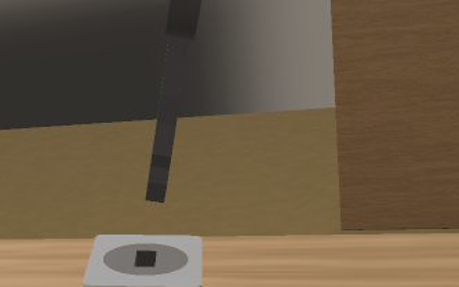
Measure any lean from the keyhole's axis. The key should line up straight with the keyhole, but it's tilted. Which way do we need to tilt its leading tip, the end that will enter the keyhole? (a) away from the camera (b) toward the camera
a

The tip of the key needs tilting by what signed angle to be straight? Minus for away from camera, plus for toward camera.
-2.4°

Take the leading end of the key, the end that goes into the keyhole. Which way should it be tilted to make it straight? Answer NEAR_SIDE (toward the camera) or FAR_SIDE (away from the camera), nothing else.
FAR_SIDE

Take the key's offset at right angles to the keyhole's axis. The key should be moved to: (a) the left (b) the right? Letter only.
a

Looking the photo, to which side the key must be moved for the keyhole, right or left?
Left

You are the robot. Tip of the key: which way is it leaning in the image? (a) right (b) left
b
